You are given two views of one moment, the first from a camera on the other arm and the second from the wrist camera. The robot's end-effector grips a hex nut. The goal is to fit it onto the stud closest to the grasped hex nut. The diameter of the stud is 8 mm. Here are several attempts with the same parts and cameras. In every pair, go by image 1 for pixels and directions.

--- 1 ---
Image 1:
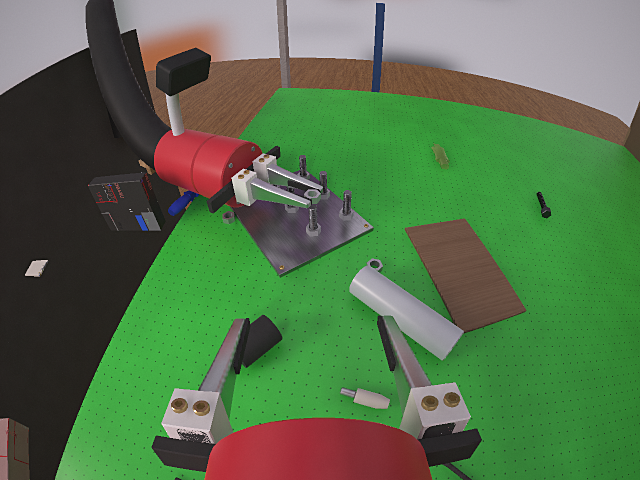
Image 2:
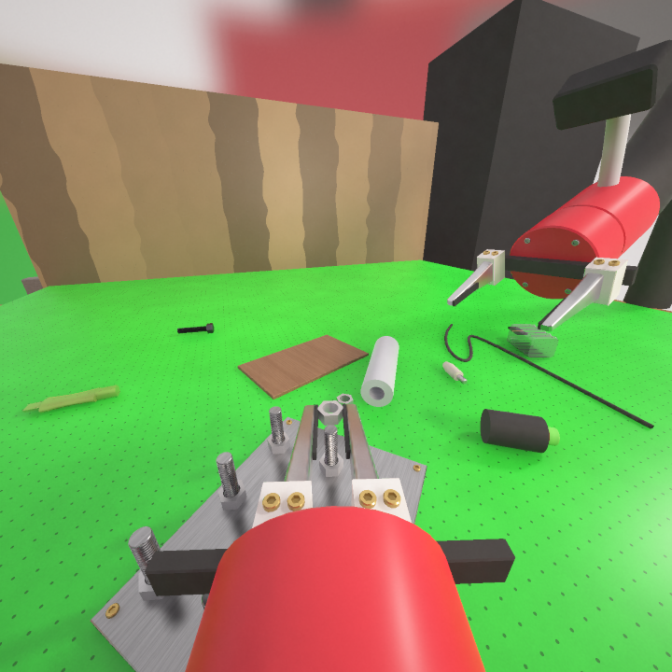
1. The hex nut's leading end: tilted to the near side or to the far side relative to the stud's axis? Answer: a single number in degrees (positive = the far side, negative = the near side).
0.0

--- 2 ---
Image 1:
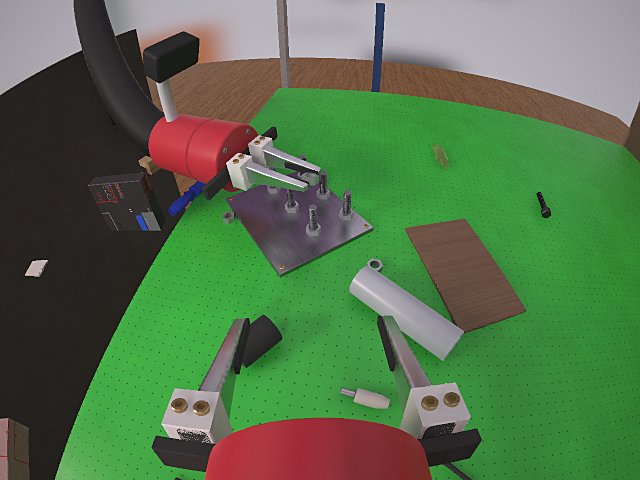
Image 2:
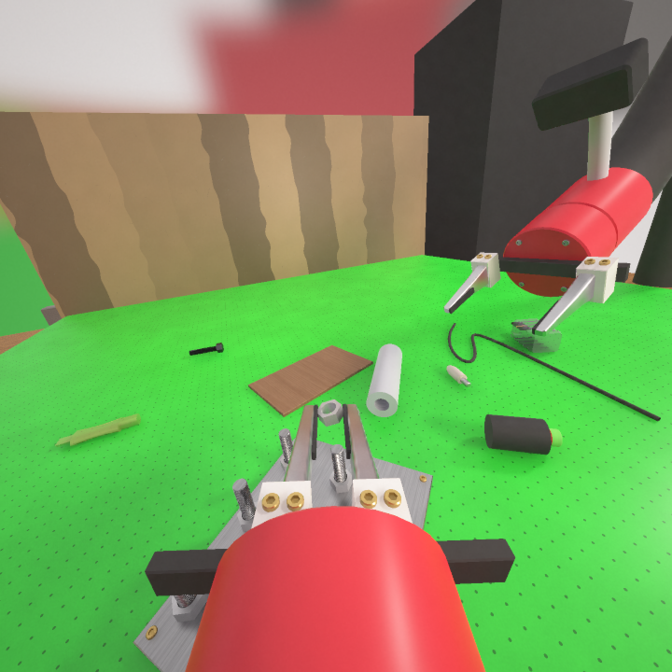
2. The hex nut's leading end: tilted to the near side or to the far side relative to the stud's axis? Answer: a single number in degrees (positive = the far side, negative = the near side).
-10.6

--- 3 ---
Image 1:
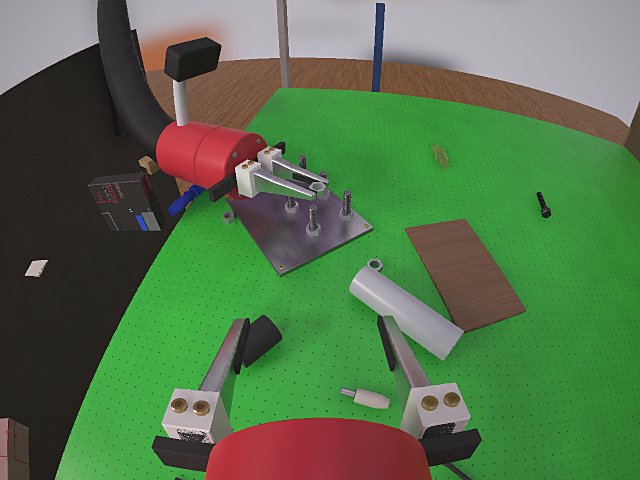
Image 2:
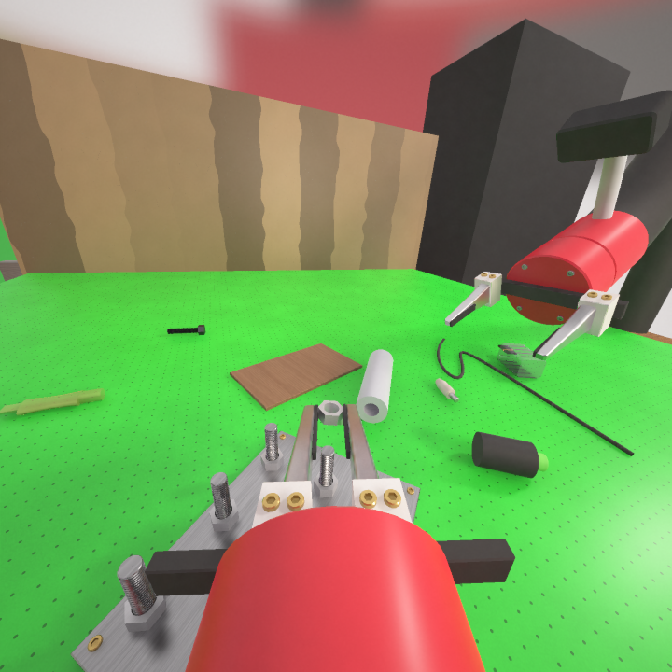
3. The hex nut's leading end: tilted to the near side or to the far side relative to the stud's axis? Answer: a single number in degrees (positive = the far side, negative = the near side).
+3.7

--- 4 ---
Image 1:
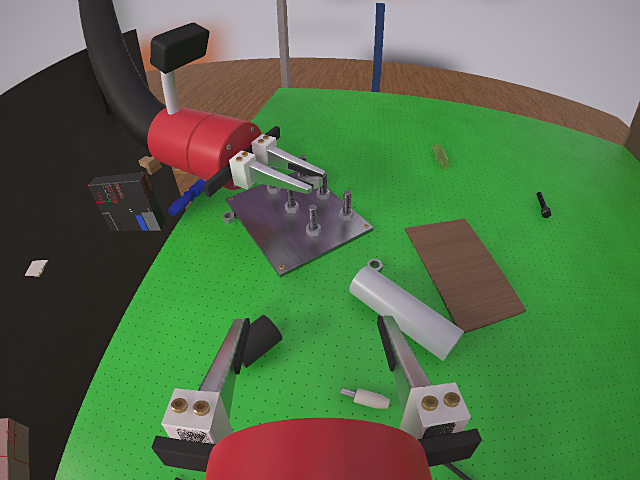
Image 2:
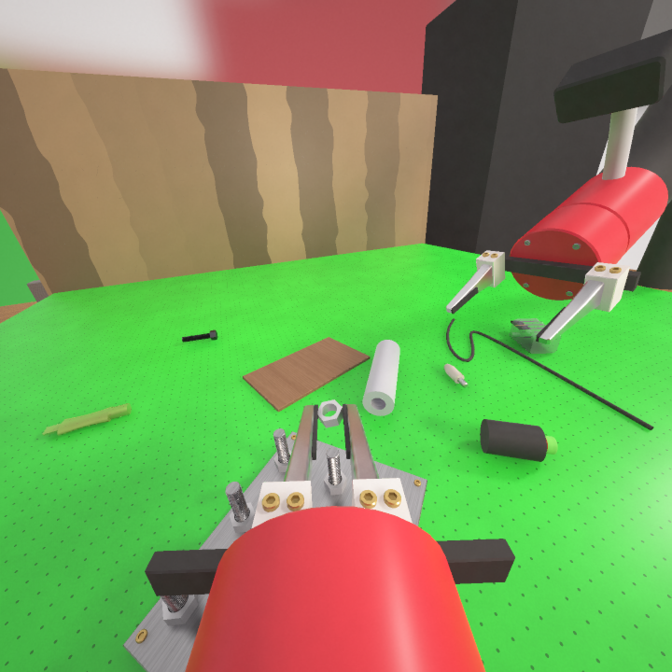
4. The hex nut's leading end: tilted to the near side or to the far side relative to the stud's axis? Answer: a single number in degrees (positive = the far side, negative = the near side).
-13.3
